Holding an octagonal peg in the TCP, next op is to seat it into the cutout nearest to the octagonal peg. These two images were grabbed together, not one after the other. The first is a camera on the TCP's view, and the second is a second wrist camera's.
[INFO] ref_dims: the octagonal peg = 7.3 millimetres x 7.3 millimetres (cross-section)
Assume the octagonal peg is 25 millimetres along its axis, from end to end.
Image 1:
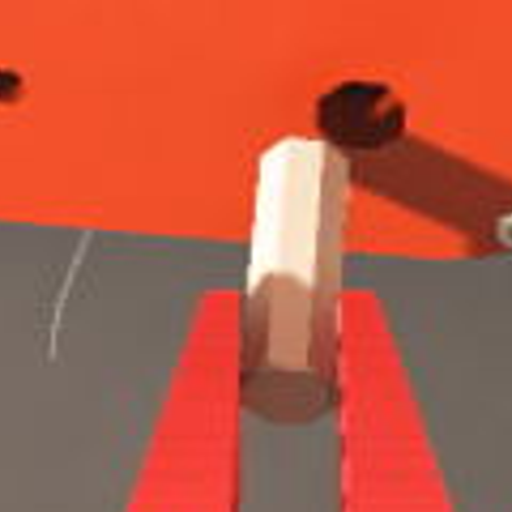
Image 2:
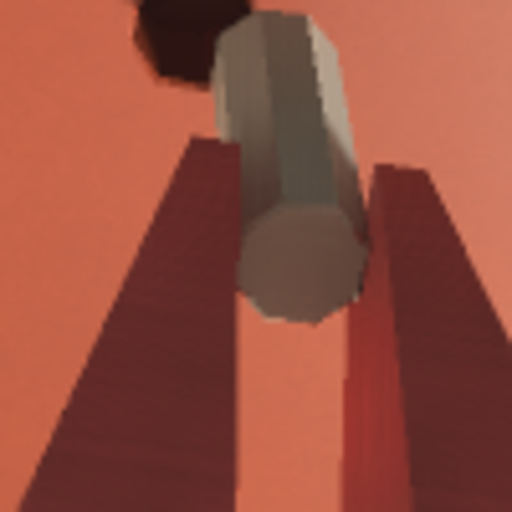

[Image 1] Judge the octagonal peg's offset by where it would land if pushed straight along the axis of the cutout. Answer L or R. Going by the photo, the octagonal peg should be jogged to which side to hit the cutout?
R
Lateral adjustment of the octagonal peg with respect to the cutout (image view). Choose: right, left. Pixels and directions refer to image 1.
Right
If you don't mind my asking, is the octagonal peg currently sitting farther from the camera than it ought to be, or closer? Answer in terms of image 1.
farther
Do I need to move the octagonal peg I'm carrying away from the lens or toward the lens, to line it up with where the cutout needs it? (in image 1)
I need to move it toward the lens.
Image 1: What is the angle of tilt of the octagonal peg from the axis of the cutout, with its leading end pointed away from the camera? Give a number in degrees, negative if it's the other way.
-2.2
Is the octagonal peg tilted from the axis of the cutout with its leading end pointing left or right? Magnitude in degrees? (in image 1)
right, 0.3 degrees
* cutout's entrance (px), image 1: (362, 119)
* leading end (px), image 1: (305, 168)
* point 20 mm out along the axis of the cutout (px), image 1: (354, 282)
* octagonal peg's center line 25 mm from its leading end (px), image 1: (286, 395)
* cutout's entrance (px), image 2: (194, 31)
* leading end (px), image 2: (273, 62)
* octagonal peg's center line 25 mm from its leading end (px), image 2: (300, 264)
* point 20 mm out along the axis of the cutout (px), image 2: (202, 191)
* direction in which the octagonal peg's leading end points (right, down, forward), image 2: [-0.04, -0.38, 0.92]
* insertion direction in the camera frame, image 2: [-0.02, -0.42, 0.91]
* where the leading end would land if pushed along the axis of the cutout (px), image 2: (269, 23)
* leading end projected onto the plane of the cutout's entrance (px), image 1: (308, 127)
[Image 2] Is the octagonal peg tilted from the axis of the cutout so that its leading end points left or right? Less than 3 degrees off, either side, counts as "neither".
neither
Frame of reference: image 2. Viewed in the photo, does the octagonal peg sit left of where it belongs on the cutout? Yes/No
No
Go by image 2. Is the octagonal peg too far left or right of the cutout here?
right
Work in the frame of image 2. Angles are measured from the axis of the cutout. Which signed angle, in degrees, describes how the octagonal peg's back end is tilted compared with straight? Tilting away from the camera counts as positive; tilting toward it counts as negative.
-2.0°
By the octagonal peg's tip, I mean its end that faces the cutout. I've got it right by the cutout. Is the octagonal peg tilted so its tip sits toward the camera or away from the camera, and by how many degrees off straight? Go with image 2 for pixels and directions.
Tip away from the camera, 2.0°
